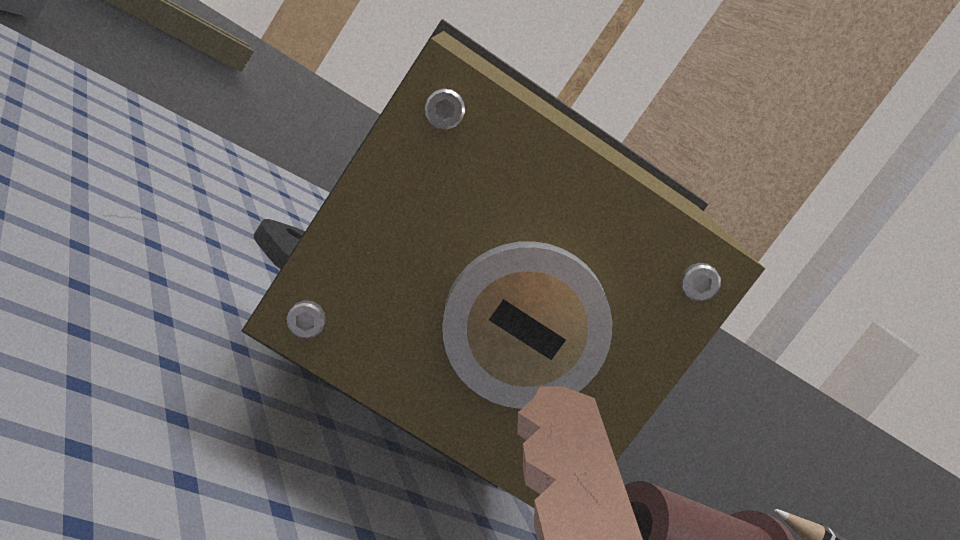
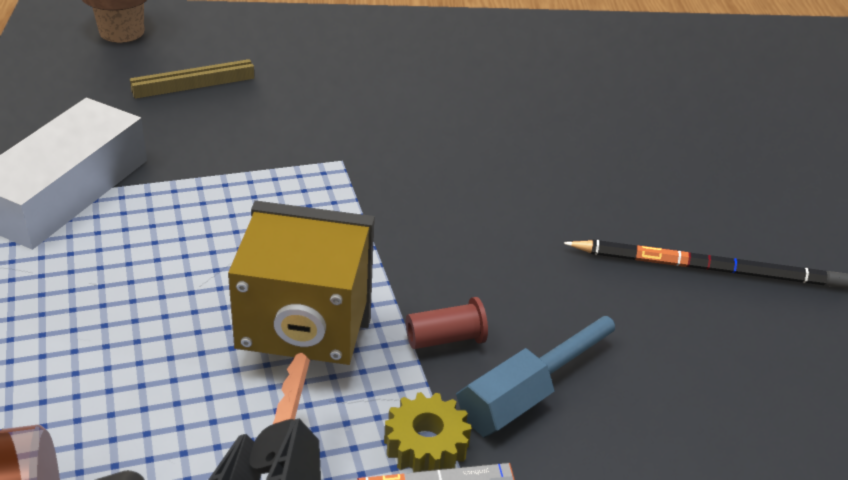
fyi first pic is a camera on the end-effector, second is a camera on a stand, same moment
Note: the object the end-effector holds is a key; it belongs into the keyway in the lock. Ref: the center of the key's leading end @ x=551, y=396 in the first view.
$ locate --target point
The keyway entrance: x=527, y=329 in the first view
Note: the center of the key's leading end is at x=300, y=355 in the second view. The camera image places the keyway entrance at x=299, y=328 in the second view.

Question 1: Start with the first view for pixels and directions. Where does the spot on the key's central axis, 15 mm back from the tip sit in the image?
x=567, y=463
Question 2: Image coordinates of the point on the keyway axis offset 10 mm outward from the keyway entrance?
x=531, y=359
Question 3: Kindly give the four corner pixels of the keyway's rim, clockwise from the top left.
x=503, y=298, x=566, y=339, x=551, y=360, x=488, y=320
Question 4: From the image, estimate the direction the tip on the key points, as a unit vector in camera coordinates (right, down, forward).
[-0.03, -0.28, 0.96]
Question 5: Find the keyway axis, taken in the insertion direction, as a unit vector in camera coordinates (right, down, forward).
[-0.01, -0.26, 0.97]
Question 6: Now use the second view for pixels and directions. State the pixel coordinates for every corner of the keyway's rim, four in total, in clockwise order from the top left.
x=287, y=323, x=310, y=326, x=310, y=332, x=287, y=329
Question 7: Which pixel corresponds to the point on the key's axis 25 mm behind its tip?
x=287, y=406
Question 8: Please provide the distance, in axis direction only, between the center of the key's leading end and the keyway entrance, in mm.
12
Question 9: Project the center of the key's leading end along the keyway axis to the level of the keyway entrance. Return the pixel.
x=308, y=332
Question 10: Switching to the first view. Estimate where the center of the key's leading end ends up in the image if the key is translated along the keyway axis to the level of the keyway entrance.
x=544, y=356
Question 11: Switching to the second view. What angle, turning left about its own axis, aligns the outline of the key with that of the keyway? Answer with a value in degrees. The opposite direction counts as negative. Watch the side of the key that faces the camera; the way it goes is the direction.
-33
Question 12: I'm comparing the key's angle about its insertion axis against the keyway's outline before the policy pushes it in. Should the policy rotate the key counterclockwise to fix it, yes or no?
No.
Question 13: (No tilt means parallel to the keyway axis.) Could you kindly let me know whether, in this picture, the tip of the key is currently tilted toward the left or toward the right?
The tip is tilted toward the left.
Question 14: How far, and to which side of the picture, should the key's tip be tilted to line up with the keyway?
2° to the right
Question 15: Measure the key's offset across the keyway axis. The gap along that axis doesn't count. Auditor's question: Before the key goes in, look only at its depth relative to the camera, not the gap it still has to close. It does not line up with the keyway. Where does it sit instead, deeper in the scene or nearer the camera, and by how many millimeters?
Deeper in the scene, 1 mm
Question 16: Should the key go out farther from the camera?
No
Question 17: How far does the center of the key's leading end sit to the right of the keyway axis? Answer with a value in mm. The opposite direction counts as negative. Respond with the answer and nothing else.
4
